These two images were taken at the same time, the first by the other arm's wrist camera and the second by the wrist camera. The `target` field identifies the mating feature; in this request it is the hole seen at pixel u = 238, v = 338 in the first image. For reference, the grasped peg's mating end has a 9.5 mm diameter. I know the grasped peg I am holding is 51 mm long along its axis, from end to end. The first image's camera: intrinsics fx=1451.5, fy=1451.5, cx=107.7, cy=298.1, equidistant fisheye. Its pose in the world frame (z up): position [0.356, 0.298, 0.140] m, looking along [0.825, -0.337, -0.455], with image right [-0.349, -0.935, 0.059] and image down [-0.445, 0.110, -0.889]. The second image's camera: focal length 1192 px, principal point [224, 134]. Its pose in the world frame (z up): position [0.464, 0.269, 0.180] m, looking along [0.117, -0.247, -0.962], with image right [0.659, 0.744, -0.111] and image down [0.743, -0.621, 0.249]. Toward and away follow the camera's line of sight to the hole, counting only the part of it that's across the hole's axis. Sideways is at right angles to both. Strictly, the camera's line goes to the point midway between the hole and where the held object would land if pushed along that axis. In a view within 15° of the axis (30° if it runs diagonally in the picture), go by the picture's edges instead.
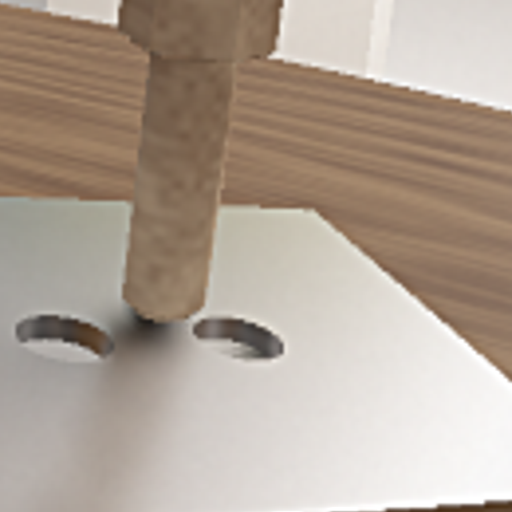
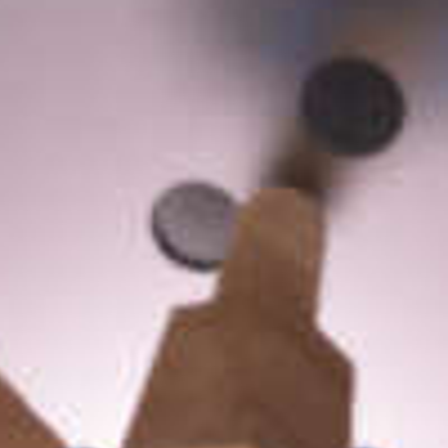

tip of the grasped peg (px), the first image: [162, 308]
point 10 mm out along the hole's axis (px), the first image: [258, 258]
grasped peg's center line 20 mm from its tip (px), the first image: [183, 140]
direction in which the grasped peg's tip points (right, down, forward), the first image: [-0.10, 0.91, 0.40]
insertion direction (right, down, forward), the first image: [-0.19, 0.90, 0.41]
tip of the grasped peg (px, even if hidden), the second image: [282, 225]
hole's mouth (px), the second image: [198, 227]
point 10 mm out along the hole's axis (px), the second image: [175, 268]
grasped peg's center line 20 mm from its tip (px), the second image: [262, 315]
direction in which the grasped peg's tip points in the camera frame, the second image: [0.13, -0.32, 0.94]
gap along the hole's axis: 1.1 mm
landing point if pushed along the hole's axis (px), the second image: [283, 221]
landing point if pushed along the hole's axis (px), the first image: [160, 317]

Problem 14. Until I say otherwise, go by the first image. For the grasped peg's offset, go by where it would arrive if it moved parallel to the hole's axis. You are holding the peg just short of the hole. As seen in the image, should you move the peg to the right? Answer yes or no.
Yes

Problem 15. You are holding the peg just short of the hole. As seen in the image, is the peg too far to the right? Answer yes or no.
No

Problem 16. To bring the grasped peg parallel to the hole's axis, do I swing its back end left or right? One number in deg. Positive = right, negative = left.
5

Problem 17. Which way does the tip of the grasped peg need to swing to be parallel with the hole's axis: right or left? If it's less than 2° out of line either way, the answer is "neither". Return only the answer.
left

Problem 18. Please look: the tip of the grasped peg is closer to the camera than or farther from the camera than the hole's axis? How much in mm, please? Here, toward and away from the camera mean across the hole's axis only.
0.5 mm farther

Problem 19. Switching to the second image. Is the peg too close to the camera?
Yes.

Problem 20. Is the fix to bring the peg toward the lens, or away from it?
Away from the lens, 5.0 mm.
